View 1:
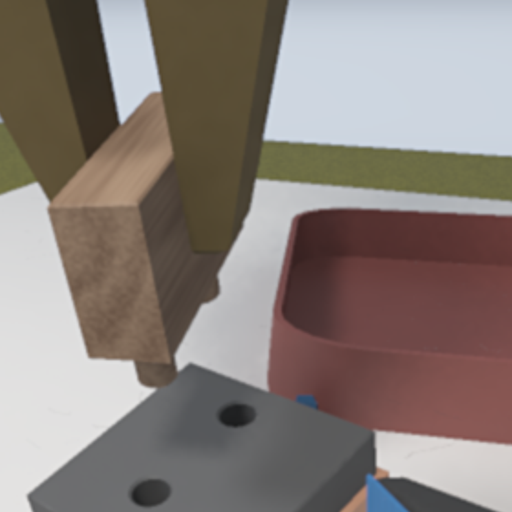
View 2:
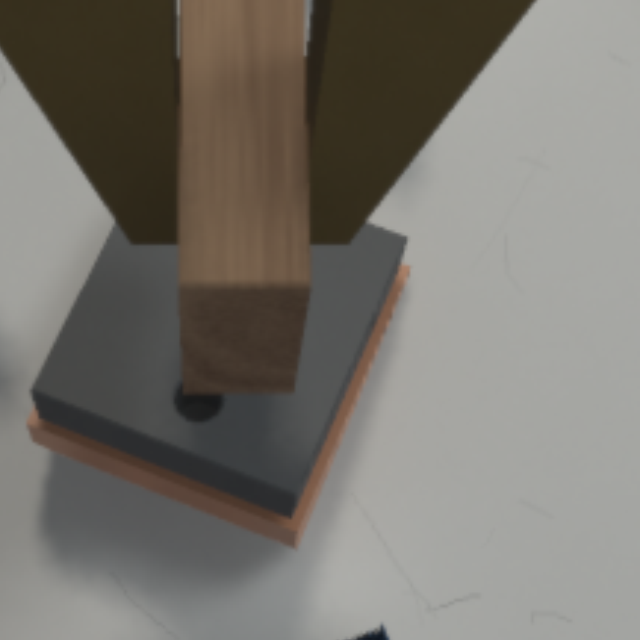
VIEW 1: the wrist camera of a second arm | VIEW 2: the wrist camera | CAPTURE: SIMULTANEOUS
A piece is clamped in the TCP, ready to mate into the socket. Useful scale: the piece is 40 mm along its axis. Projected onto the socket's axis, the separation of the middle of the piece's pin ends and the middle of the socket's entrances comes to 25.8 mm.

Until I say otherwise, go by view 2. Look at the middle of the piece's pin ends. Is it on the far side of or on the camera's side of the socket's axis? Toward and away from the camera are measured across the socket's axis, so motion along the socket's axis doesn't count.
Camera's side
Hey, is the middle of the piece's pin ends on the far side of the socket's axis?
No
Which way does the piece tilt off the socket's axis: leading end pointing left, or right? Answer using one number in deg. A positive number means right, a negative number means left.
0
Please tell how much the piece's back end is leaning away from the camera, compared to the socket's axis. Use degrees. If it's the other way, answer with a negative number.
0
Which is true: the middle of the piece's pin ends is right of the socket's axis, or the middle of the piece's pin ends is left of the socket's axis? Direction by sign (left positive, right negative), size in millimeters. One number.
-0.7
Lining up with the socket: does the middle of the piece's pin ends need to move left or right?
Left
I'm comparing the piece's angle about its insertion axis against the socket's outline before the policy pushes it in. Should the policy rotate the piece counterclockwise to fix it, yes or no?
No.
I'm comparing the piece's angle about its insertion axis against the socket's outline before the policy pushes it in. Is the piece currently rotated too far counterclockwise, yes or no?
Yes.
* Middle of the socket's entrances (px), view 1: (195, 450)
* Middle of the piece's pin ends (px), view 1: (181, 334)
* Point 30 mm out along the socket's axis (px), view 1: (171, 332)
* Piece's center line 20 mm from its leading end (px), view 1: (164, 244)
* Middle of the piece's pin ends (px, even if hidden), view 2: (235, 280)
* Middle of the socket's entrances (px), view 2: (229, 329)
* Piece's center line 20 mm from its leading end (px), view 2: (239, 204)
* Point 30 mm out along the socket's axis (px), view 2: (233, 233)
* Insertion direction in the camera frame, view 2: [0.00, 0.26, 0.97]
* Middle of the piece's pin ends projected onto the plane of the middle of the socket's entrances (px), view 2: (232, 358)
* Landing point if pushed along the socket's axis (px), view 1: (201, 433)
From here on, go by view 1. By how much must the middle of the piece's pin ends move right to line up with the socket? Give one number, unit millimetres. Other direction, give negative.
-1.8
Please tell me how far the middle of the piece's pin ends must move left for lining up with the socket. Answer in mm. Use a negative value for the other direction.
+1.8
